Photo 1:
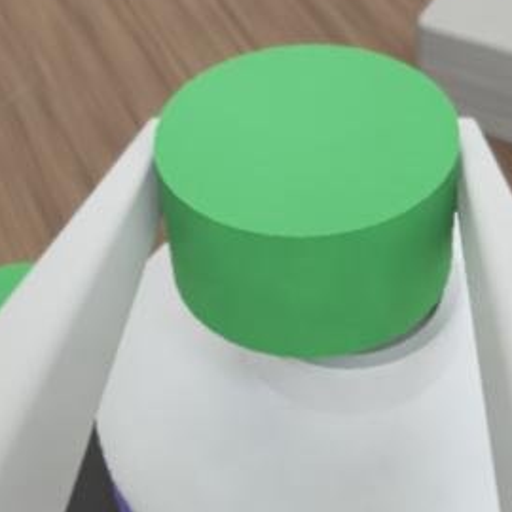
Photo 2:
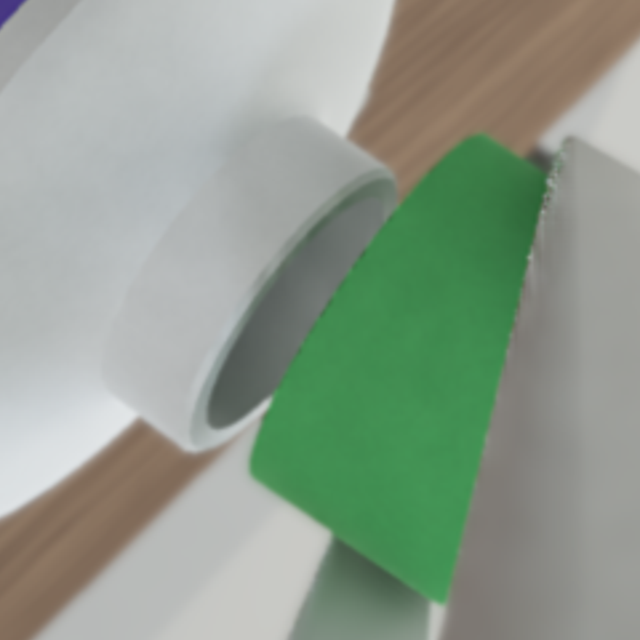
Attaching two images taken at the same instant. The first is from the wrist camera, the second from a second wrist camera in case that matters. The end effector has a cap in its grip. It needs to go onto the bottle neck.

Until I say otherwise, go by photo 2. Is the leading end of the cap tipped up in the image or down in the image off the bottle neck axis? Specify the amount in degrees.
Down, 1.7°
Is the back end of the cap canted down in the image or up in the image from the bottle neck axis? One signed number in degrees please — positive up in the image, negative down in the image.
+1.7
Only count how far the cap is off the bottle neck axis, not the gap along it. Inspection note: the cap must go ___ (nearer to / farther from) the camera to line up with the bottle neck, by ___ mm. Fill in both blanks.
Farther from, 2.0 mm
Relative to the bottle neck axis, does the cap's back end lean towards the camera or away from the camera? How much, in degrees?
Away, 3.3°
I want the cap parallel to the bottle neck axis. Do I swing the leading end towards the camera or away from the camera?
Away
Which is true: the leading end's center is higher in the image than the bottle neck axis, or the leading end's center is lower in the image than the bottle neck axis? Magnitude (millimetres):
Higher, 4.5 mm
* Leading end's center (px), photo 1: (312, 250)
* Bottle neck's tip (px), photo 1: (350, 277)
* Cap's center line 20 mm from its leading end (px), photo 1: (307, 133)
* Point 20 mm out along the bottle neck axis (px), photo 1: (348, 172)
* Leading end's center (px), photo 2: (370, 305)
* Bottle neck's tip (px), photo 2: (298, 314)
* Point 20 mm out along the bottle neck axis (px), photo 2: (475, 441)
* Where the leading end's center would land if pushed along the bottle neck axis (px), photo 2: (323, 271)
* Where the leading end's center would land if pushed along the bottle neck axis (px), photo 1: (314, 277)
